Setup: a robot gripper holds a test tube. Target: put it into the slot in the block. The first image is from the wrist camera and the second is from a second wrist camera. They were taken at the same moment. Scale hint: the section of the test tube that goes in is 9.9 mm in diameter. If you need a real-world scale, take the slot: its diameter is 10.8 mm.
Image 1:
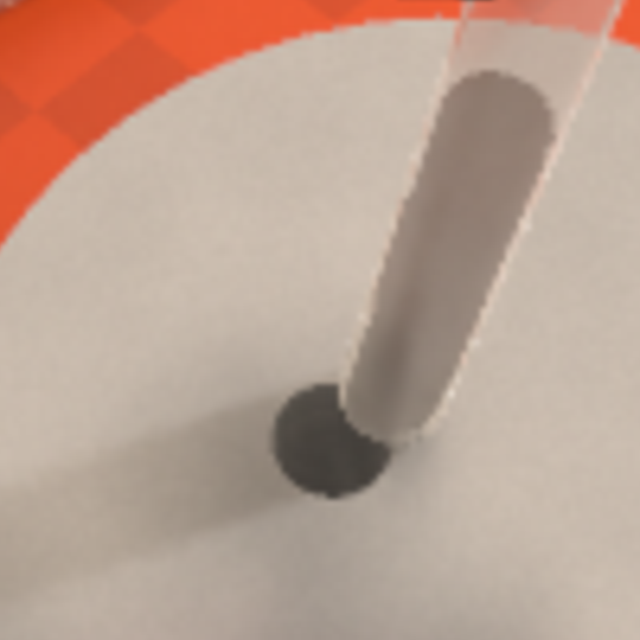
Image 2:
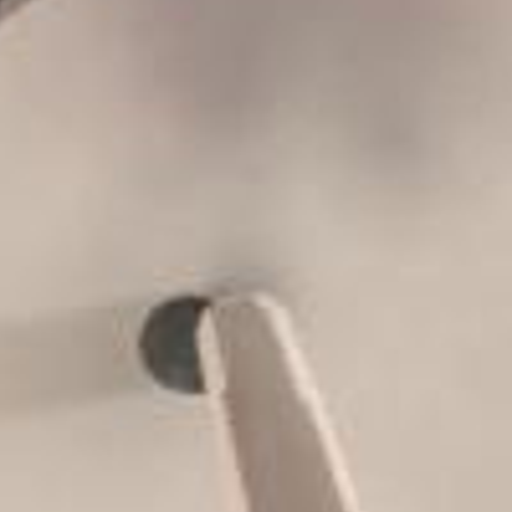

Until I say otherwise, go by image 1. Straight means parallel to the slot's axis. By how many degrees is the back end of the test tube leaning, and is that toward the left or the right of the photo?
5.3°, toward the right.
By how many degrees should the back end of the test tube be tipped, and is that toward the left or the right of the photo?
5.3°, toward the left.
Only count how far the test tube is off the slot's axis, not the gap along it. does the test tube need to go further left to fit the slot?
yes
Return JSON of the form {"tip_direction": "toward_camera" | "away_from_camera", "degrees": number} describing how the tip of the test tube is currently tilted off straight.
{"tip_direction": "toward_camera", "degrees": 3.7}
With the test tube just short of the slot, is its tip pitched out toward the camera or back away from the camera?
Out toward the camera
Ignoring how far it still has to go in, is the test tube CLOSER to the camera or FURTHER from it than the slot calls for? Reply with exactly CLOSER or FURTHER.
FURTHER
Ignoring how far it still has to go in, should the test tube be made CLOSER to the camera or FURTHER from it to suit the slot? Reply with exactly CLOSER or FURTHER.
CLOSER
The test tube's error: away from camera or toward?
Away from the camera.
